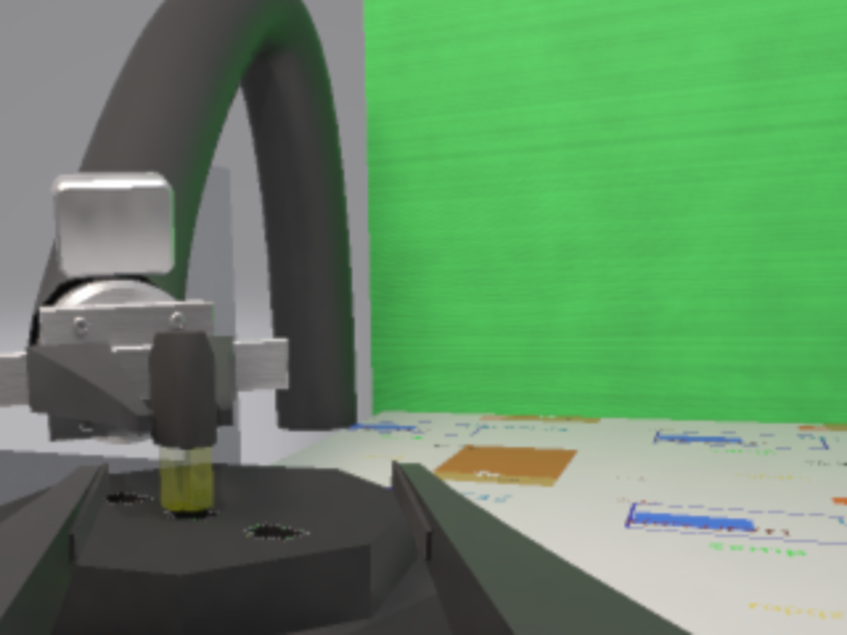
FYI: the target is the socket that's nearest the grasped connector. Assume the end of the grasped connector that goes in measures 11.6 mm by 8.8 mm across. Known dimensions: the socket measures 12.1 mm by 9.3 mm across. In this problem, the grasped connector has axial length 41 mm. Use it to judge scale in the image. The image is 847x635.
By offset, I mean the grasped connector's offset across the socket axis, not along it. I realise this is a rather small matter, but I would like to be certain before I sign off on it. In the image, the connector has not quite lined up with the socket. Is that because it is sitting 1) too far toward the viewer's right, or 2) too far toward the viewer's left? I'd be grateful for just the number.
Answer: 2

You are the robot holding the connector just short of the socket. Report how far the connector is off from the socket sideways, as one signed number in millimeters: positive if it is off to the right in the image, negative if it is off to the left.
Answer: -1.6 mm
